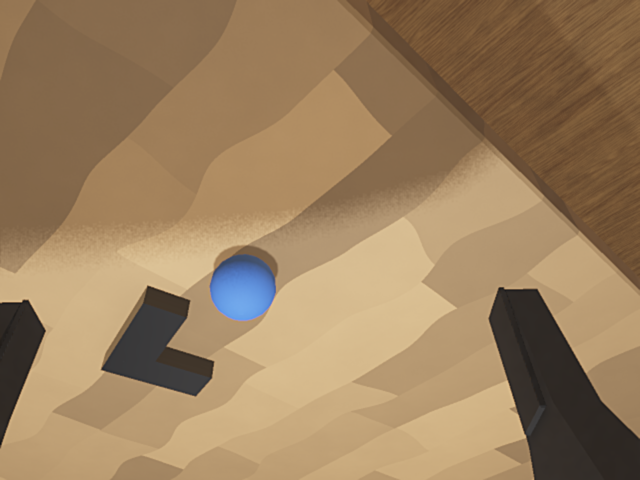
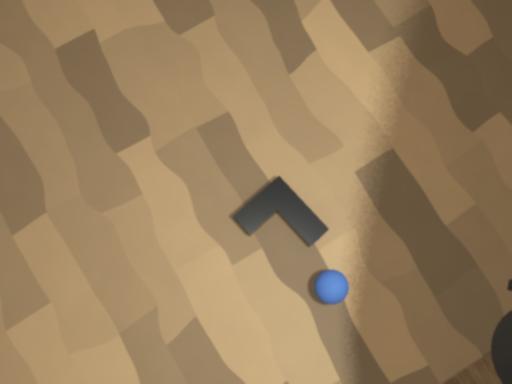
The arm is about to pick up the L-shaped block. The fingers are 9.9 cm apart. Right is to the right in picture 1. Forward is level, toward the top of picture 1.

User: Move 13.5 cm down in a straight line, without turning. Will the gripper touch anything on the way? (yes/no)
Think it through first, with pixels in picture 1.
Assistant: Path of the gripper's tip: (267, 308) to (280, 40)
Height above the table: 14.1 cm to 0.6 cm
Nothing is in the way.
Answer: no
